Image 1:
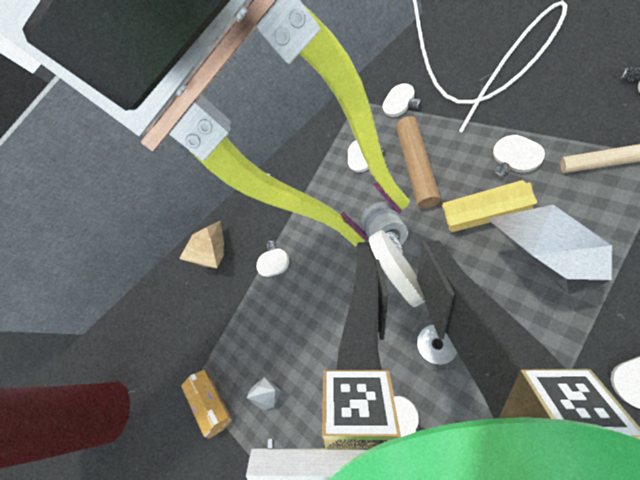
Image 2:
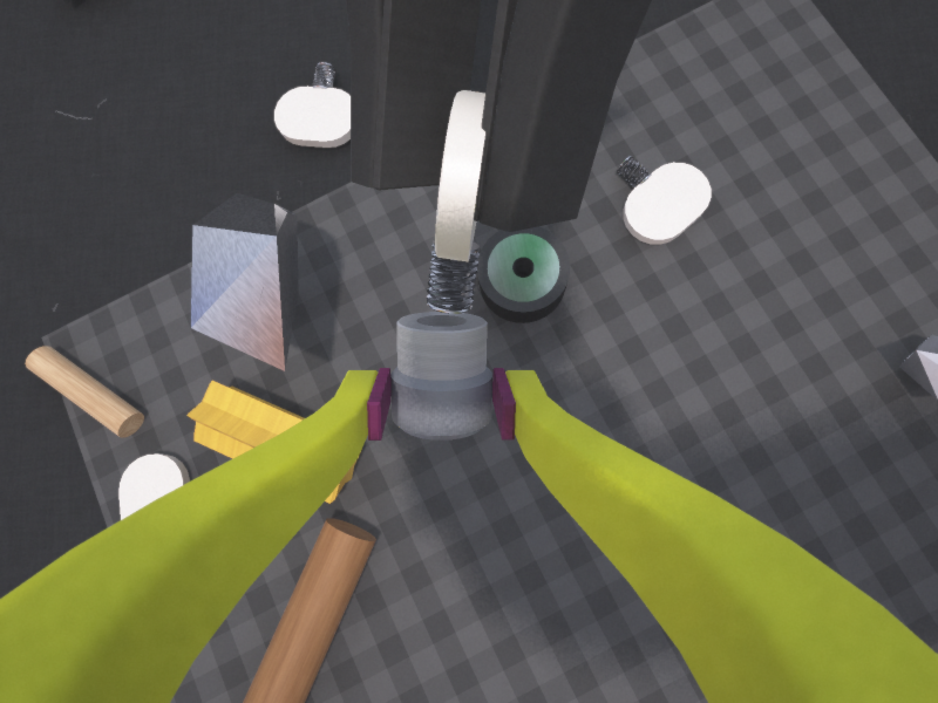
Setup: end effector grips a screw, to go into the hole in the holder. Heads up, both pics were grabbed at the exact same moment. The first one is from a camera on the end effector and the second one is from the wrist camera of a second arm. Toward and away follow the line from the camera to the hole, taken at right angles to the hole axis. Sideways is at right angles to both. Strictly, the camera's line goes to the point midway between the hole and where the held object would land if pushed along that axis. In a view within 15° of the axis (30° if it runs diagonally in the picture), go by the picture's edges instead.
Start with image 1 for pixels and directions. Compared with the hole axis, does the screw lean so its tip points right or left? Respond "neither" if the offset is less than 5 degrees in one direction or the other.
right
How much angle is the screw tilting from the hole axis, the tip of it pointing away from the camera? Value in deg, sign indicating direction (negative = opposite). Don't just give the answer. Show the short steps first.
Tip at (388, 239)
30 mm back along its center line: (399, 272)
If it were straight, that would be at (412, 274)
The difference has a component of 7.2 px toward the camera
At about 1.51 px/mm, that's 7.2 / 1.51 = 4.8 mm
Its tail end leans asin(4.8 / 30) = 9° that way, so its tip points away from the camera
Answer: +9
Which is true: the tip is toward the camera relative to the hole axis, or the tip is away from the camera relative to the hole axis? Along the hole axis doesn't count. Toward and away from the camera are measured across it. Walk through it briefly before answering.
Image 1: tip at (388, 239), hole at (391, 237)
Image 2: tip at (448, 305), hole at (442, 320)
Let g be the gap along the axis, d the offset away from image 1's camera, and s the offset to the right in image 1
s ≈ -1.9 mm
In image 1 it looks 0.3 mm out along the axis: 0.65 g + 0.76 d + 0.01 s = 0.3
In image 2 it looks 3.2 mm out along the axis: 0.97 g + 0.22 d + 0.03 s = 3.2
Solving: g = 4.0 mm, d = -3.0 mm
Answer: toward
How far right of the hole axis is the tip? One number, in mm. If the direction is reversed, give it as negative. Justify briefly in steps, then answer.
Tip at (388, 239), hole at (391, 237)
Gap along the axis ≈ 4.0 mm
Pushed straight in, it lands at (386, 235)
Its miss has a component of 3.4 px left
Scale that way ≈ 1.81 px/mm
Offset = 3.4 / 1.81 = 1.9 mm
Answer: -1.9
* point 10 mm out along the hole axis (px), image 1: (398, 247)
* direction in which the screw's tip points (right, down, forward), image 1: [0.03, -0.51, 0.86]
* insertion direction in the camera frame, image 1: [-0.18, -0.54, 0.82]
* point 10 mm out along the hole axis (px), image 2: (442, 274)
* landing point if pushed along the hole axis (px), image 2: (448, 324)
